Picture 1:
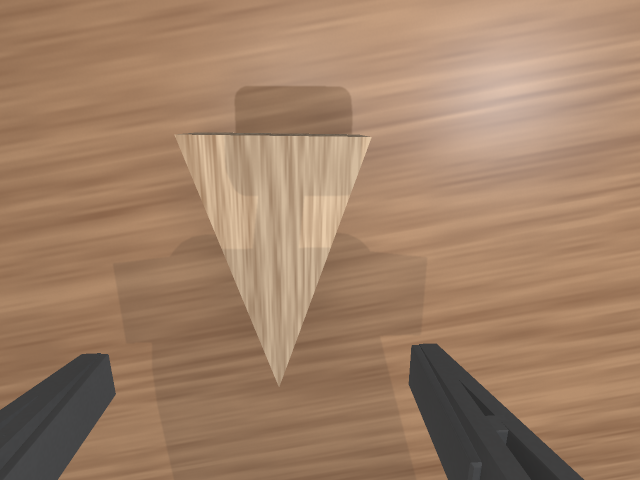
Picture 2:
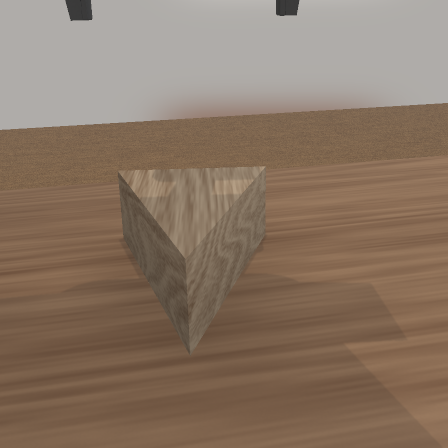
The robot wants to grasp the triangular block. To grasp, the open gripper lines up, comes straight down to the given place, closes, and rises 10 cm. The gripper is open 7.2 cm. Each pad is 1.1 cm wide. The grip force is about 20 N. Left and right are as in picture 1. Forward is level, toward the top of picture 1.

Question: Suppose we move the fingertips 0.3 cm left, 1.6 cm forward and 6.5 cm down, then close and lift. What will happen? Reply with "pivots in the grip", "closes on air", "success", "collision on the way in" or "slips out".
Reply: closes on air

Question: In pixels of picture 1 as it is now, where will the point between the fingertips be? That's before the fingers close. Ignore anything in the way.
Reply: (270, 234)

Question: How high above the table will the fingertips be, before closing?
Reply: 4.6 cm
